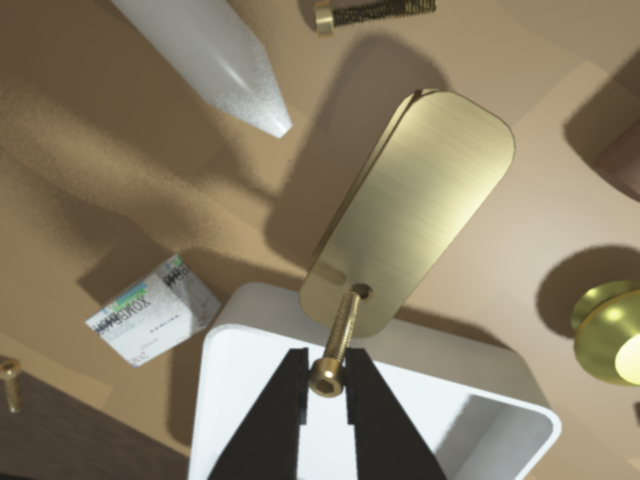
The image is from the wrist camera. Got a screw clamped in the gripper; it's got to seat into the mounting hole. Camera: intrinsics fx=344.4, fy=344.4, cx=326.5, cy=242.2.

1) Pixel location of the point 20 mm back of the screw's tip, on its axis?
x=337, y=342
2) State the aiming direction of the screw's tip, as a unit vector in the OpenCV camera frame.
[0.25, -0.47, 0.85]
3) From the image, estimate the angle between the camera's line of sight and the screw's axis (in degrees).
39°
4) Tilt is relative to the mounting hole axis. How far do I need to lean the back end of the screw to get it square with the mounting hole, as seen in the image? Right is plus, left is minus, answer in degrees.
8°
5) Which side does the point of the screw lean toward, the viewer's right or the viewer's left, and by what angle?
The viewer's right, 8°
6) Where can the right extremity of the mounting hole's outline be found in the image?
x=370, y=294
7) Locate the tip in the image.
x=351, y=298
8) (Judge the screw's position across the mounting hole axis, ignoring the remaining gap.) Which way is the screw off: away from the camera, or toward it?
toward
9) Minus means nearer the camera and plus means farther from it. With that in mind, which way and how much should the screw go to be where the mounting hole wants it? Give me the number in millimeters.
+2.0 mm
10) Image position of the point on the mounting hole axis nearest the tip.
x=360, y=304
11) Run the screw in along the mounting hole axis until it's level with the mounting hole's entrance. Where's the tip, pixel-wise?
x=352, y=288
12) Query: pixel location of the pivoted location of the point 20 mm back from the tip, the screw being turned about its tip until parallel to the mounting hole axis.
x=348, y=340
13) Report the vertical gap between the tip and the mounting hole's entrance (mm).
6.2 mm
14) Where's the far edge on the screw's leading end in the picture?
x=351, y=305
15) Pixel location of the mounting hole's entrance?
x=360, y=293
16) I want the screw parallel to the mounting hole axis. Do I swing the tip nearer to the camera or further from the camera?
further
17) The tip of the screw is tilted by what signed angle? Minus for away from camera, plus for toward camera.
+4°
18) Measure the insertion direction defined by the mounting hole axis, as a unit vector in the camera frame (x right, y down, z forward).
[0.11, -0.42, 0.90]
